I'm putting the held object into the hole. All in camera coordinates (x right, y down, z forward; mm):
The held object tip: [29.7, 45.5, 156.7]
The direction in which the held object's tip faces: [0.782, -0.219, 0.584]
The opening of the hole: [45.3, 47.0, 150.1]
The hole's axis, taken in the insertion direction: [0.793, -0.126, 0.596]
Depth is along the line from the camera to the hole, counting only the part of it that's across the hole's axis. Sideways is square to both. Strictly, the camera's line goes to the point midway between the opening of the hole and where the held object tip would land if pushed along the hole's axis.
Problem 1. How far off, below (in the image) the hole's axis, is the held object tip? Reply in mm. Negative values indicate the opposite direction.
-9.8

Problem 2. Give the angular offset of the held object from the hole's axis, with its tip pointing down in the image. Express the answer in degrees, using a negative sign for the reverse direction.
-5

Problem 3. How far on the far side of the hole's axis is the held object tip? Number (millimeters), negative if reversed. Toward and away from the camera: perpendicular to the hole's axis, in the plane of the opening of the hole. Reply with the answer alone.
11.1

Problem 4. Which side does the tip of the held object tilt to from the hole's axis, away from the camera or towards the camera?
towards
